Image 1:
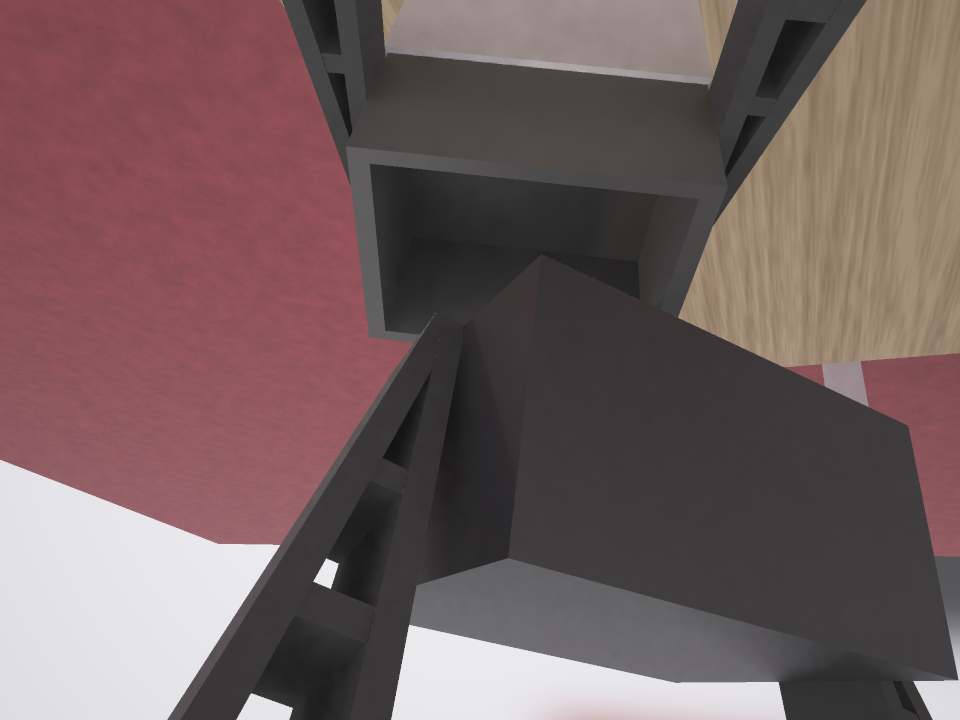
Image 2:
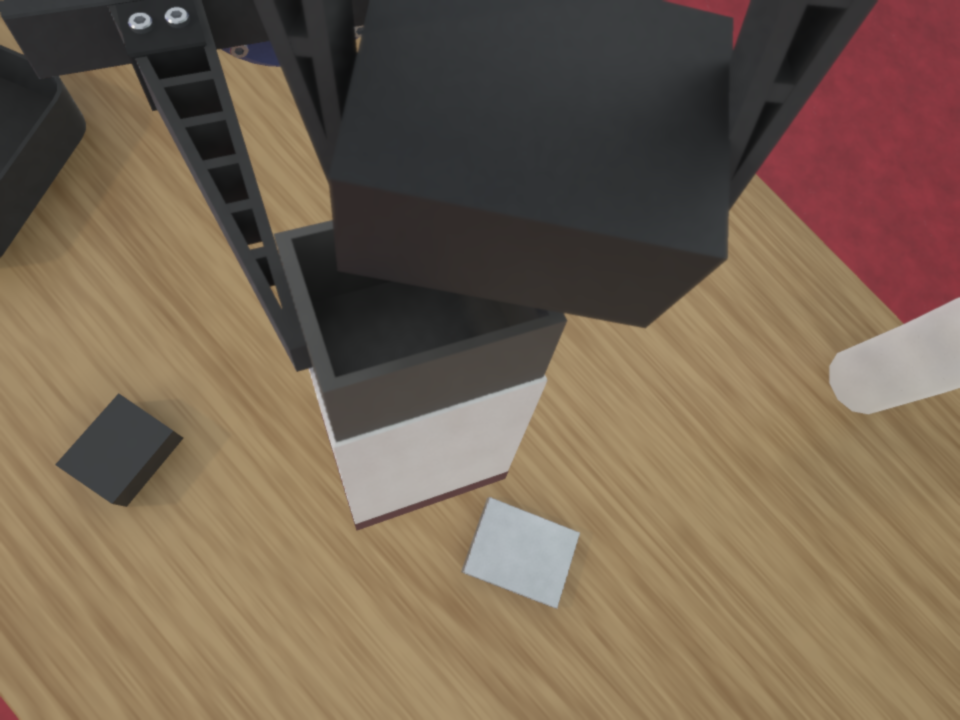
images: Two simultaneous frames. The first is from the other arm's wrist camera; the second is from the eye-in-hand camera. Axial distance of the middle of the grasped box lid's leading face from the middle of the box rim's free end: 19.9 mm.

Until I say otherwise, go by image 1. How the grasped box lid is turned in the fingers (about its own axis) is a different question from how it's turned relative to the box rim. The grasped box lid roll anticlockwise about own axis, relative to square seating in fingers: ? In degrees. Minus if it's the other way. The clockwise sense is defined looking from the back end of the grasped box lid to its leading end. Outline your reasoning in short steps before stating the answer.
Across its leading end, its midline runs from (447, 339) to (771, 466)
Square in the fingers, that would run from (445, 340) to (773, 465)
So it's rolled about 1° clockwise
Final answer: -1

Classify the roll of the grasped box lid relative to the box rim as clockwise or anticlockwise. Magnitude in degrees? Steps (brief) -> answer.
Across its leading end, its midline runs from (447, 339) to (771, 466)
Matched to the box rim, that would run from (427, 384) to (831, 435)
So it's rolled about 27° clockwise
Final answer: 27 degrees clockwise

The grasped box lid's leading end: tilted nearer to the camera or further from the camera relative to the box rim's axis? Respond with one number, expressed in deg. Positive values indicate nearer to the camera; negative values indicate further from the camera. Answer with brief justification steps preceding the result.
Leading end at (626, 409)
20 mm back along its center line: (621, 577)
If it were straight, that would be at (630, 566)
The difference has a component of 15.2 px further from the camera
At about 4.12 px/mm, that's 15.2 / 4.12 = 3.7 mm
Its back end leans asin(3.7 / 20) = 11° that way, so its leading end points nearer to the camera
Final answer: 11

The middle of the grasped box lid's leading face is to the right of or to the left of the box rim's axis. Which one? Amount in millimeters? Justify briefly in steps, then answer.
Leading end at (626, 409), box rim at (521, 273)
Gap along the axis ≈ 19.9 mm
Pushed straight on, it lands at (623, 295)
Its miss has a component of 103.3 px to the right
Scale that way ≈ 7.23 px/mm
Offset = 103.3 / 7.23 = 14.3 mm
Final answer: 14.3 mm right

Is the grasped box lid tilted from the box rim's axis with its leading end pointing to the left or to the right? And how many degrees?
1 degree right

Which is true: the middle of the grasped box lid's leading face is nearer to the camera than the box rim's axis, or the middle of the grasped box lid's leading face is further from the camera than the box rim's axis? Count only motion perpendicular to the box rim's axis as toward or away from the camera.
Further

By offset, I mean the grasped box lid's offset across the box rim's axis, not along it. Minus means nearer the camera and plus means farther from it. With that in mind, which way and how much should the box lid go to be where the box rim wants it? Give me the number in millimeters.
-3.6 mm
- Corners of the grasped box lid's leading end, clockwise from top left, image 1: (384, 398), (541, 251), (907, 423), (673, 497)
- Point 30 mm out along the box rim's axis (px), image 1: (499, 456)
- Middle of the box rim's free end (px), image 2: (419, 276)
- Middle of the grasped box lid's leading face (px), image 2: (509, 196)
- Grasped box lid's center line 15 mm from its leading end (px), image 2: (530, 142)
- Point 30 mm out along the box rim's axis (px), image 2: (422, 162)
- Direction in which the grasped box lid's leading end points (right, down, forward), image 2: [-0.16, 0.28, 0.95]
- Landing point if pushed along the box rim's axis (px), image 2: (495, 265)
